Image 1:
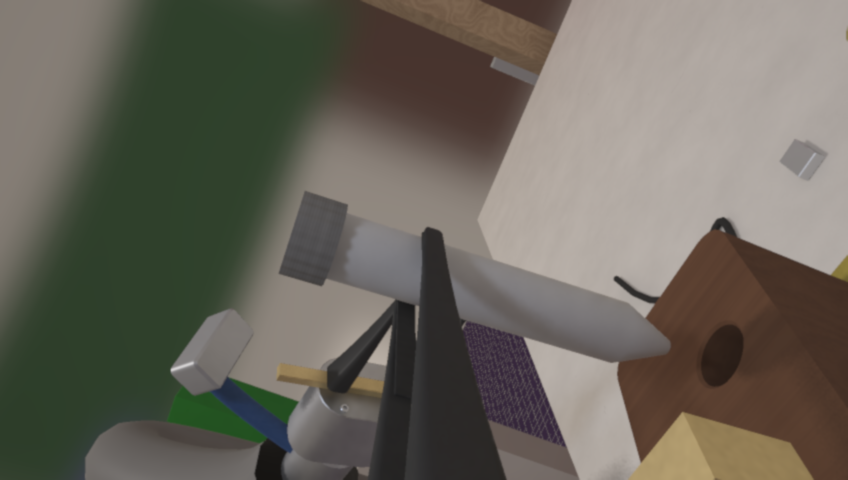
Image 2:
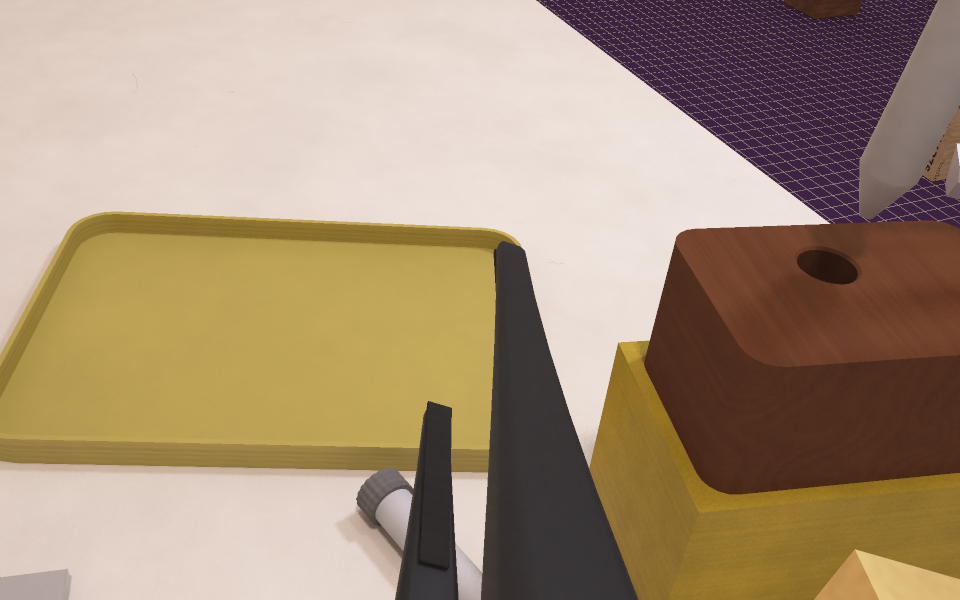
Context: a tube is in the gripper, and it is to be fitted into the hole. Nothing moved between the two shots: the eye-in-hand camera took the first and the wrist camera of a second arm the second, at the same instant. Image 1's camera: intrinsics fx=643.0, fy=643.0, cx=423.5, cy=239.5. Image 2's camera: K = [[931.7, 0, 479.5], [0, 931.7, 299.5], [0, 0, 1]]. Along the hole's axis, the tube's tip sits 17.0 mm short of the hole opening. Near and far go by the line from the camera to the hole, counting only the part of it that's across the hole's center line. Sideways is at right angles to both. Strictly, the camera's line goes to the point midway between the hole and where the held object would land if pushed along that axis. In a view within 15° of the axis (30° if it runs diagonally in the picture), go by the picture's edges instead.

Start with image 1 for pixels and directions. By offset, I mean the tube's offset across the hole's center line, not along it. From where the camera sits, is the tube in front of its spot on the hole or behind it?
in front

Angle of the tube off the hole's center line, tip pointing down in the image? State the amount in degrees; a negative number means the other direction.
-3

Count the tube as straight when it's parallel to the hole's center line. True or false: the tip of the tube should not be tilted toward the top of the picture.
True

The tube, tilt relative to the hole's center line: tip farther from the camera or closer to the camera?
farther

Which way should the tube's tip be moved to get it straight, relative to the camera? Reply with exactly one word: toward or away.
toward
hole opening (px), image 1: (718, 354)
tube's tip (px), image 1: (665, 346)
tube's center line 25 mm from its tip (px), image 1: (579, 320)
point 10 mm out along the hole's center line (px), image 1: (685, 341)
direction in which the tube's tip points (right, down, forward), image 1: [0.93, 0.30, 0.20]
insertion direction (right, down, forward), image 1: [0.93, 0.35, 0.11]
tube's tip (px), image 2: (865, 215)
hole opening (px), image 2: (828, 264)
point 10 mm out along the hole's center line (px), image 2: (839, 235)
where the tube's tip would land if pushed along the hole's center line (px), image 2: (845, 265)
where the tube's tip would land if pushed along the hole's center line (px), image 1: (723, 369)

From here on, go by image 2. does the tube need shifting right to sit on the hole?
no

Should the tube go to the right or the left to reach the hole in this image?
The left
